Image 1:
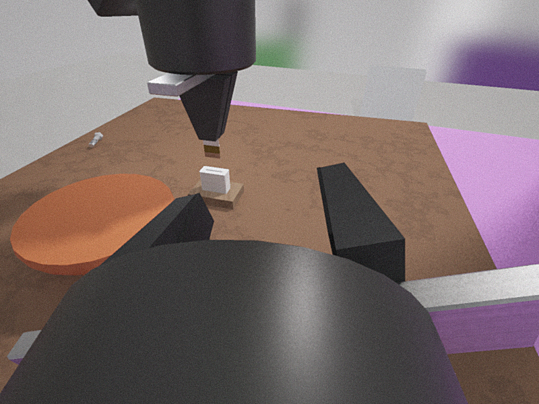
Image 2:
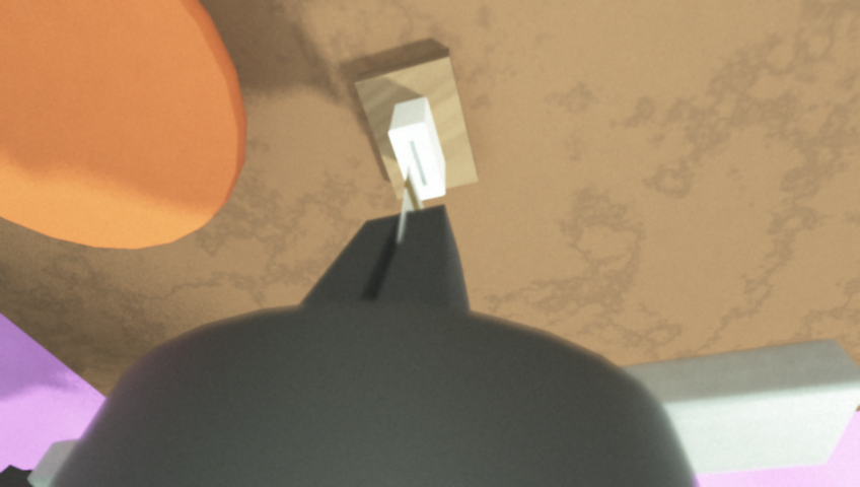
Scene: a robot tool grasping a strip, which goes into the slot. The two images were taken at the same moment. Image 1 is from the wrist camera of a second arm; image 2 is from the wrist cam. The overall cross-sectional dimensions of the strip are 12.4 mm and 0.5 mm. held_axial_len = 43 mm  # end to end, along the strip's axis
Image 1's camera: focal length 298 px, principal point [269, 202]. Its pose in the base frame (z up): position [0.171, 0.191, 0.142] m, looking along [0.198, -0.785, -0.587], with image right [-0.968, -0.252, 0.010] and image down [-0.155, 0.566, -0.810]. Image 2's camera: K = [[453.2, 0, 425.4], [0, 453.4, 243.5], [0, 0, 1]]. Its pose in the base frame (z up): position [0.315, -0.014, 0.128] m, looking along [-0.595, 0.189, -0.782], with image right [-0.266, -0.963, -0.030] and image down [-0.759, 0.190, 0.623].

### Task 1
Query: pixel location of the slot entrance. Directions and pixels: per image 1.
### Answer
[214, 170]
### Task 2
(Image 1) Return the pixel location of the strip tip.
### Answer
[212, 157]
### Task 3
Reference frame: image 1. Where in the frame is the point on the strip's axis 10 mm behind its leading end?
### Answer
[211, 145]
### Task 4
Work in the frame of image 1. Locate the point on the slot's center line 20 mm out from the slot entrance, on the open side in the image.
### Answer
[211, 147]
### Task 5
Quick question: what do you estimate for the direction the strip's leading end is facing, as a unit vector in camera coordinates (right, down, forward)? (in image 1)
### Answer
[-0.01, 0.81, 0.59]
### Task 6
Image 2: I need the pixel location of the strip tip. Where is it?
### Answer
[415, 187]
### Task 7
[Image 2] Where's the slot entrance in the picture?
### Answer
[418, 164]
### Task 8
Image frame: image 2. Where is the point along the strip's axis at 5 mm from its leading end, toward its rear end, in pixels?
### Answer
[414, 199]
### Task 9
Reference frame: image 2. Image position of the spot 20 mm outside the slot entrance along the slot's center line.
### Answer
[414, 208]
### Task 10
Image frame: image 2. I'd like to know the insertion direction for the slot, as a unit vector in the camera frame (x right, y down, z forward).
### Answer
[0.03, -0.62, 0.78]
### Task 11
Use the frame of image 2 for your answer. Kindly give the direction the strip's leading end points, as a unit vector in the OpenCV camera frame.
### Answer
[0.03, -0.62, 0.78]
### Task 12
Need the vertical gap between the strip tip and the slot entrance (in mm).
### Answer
11 mm
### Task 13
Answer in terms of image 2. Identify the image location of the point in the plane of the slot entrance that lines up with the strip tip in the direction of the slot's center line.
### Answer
[418, 164]
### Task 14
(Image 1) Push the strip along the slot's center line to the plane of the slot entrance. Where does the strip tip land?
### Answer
[214, 170]
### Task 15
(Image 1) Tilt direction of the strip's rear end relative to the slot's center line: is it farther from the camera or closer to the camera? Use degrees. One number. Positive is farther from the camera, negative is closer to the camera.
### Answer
0
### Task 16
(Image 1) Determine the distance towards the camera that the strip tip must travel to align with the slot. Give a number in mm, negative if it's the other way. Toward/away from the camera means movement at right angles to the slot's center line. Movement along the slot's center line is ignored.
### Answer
0
